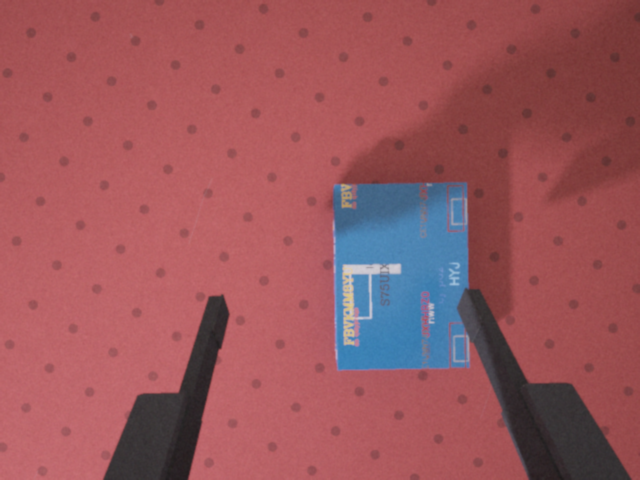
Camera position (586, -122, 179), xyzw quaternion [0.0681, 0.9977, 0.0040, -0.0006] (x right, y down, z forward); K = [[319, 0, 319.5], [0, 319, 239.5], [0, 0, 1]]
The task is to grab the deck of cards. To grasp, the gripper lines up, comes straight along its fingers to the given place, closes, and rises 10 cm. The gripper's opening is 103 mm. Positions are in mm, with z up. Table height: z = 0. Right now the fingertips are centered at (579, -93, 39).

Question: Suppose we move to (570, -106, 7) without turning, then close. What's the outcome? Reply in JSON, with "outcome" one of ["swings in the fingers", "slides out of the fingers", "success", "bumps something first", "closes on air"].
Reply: {"outcome": "bumps something first"}
